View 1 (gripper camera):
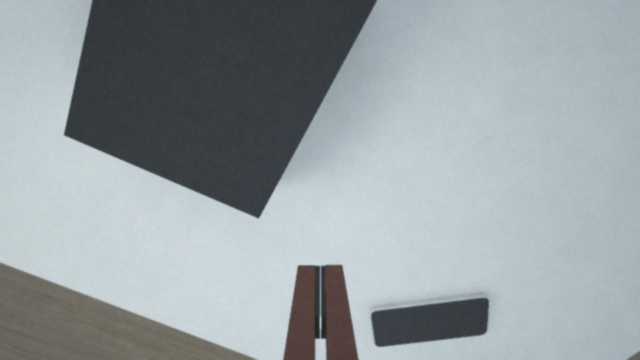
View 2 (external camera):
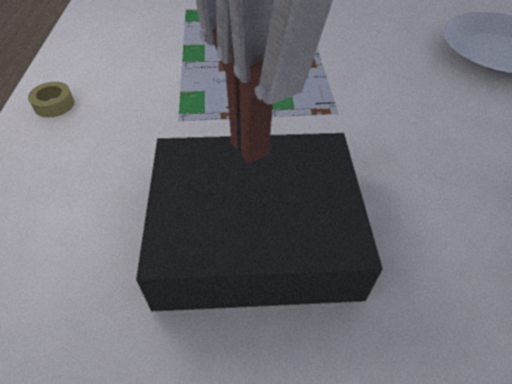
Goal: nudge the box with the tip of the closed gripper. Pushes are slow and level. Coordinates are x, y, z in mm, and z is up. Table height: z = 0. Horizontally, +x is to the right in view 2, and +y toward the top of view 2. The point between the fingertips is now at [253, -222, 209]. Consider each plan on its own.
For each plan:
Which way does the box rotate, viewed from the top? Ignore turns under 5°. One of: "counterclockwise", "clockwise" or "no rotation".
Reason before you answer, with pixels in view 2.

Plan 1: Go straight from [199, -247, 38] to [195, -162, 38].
Center of mass: [255, 215]
Path: [179, 331] to [186, 236]
Looking along the push, its line passes 64 mm left of the center of mass.
Pushing on the left turns it clockwise.
Answer: clockwise

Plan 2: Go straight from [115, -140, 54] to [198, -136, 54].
Center of mass: [255, 215]
Path: [97, 207] to [191, 203]
Looking along the push, its line passes 1 mm right of the center of mass.
That leaves almost no lever to turn it.
Answer: no rotation

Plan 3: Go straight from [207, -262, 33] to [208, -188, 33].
Center of mass: [255, 215]
Path: [189, 353] to [199, 265]
Looking along the push, its line passes 48 mm left of the center of mass.
Pushing on the left turns it clockwise.
Answer: clockwise
